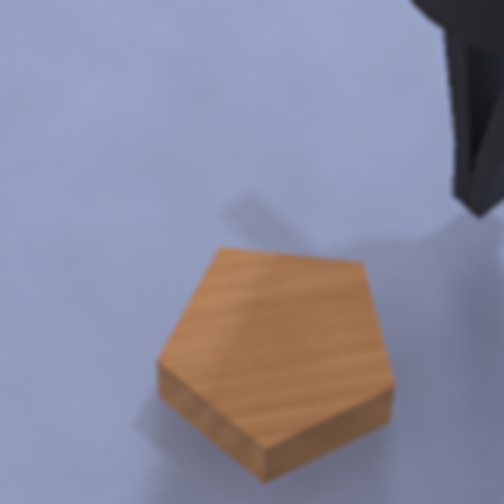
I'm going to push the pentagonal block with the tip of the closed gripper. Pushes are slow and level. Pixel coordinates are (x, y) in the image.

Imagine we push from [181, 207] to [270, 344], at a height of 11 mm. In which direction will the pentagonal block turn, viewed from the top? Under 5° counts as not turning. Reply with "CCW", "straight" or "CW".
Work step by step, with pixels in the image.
In the image, it goes mostly down.
The center of mass is at [279, 358].
The push's line passes through the center of mass.
Pushing down, through the center of mass, slides it with almost no turn.
Answer: straight
